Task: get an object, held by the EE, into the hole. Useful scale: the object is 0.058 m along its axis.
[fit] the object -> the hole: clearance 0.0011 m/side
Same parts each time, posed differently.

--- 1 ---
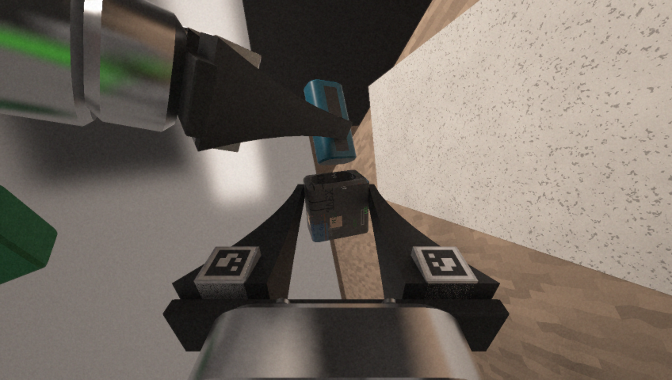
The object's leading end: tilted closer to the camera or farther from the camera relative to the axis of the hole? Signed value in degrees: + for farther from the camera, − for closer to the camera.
-28

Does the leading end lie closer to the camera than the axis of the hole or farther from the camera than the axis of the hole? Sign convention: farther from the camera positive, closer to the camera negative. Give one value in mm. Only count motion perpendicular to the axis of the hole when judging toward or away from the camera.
+10.8
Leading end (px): (337, 161)
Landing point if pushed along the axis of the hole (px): (338, 172)

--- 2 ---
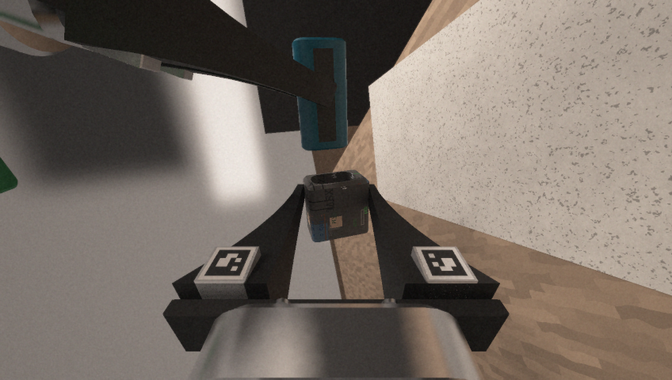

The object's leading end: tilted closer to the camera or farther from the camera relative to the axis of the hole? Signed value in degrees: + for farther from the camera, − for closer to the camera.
0

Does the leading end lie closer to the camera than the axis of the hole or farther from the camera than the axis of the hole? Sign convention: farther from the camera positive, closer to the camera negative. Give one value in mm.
-4.6
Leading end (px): (324, 147)
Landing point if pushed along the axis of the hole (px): (326, 180)

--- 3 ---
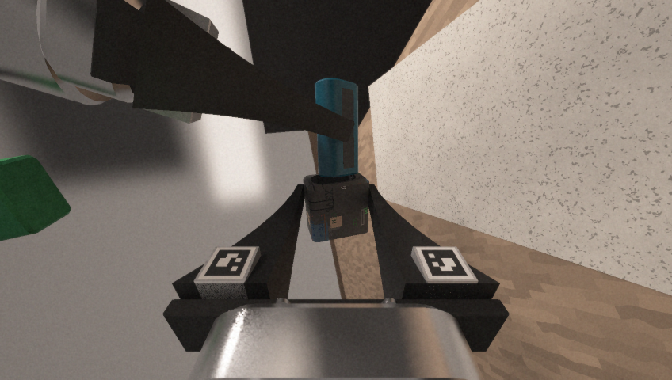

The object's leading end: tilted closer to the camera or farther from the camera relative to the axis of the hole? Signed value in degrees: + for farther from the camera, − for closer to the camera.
-12

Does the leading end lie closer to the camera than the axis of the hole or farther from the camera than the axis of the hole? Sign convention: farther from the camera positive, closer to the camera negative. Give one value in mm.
-2.9
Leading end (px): (338, 174)
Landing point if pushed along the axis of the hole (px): (339, 178)

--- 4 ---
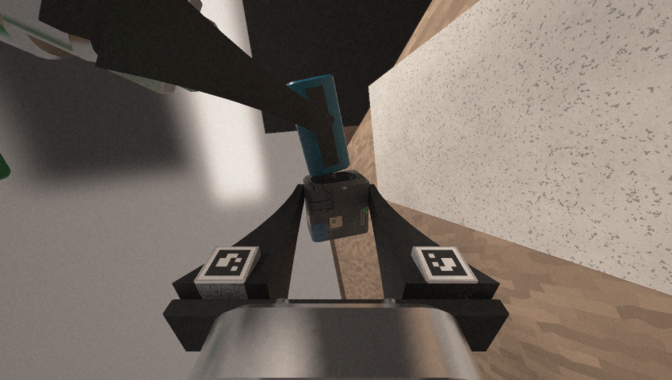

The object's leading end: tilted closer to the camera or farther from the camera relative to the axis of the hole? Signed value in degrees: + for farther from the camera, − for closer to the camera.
0

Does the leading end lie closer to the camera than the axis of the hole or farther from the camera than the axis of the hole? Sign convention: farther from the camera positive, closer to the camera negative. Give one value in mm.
+2.1
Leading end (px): (329, 169)
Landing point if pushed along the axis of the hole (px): (330, 176)

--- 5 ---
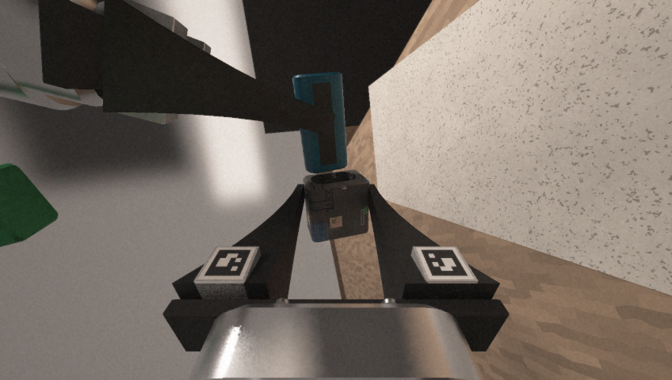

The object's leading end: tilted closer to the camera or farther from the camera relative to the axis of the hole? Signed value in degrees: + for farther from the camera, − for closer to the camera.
+2

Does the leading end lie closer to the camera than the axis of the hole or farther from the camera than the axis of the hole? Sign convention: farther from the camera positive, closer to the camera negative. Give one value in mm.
+2.4
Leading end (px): (326, 167)
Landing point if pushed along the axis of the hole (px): (327, 176)

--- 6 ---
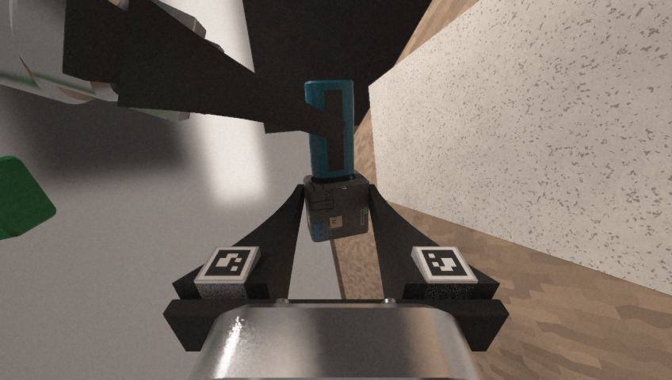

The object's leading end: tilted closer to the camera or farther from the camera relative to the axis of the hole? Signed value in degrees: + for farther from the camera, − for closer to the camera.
0

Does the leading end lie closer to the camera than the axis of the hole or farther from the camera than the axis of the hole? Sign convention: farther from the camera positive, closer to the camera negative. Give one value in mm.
0.0
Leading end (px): (333, 174)
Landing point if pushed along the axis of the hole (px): (333, 177)

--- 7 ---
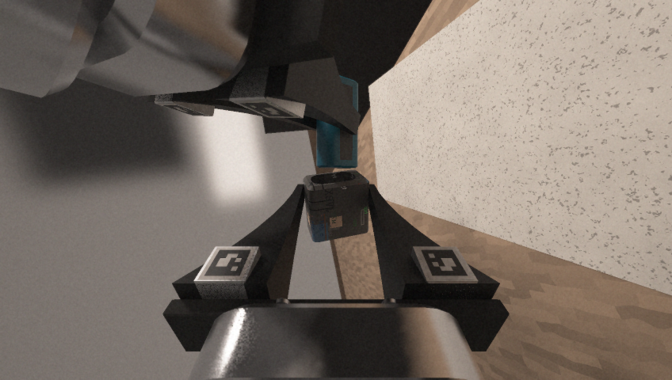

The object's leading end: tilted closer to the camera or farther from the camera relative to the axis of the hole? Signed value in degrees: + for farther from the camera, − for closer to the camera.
-19

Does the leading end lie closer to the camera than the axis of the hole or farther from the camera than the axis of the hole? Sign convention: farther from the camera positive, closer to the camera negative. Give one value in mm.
+1.0
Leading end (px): (337, 168)
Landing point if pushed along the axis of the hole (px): (337, 176)

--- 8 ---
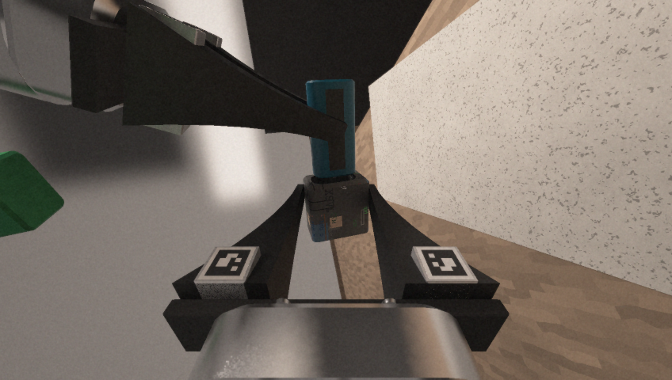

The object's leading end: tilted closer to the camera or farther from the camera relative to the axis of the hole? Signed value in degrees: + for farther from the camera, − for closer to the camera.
0

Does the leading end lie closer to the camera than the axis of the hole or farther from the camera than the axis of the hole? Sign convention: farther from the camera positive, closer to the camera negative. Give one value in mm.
+0.4
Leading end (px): (334, 173)
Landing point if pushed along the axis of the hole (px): (334, 177)
